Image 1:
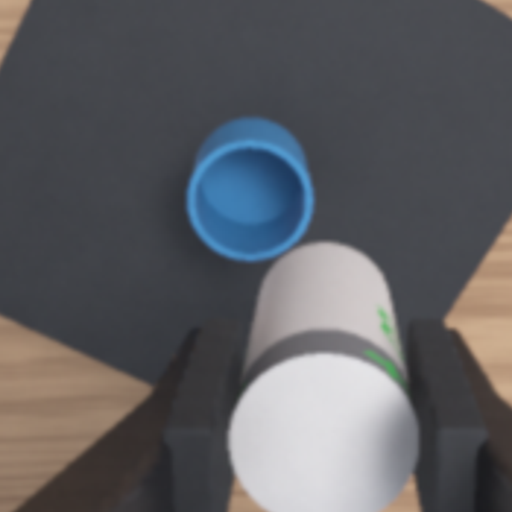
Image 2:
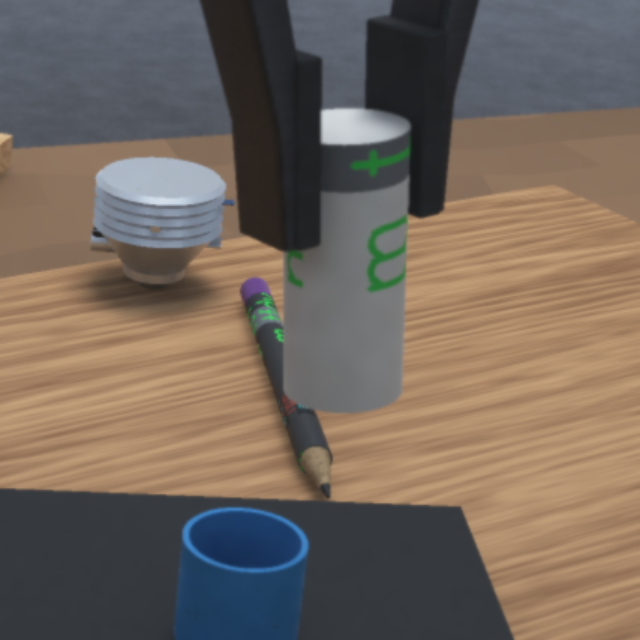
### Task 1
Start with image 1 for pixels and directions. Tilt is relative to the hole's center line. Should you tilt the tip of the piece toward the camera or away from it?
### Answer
toward
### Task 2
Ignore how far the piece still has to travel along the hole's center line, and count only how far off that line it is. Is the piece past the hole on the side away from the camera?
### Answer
Yes
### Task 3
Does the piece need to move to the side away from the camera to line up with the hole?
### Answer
No
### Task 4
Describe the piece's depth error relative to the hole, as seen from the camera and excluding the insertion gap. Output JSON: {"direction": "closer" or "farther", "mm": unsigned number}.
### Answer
{"direction": "farther", "mm": 11.2}
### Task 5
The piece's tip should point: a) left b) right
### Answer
a
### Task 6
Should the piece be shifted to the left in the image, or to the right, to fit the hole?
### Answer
It should be shifted to the left.
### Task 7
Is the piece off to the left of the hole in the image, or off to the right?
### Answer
It's off to the right.
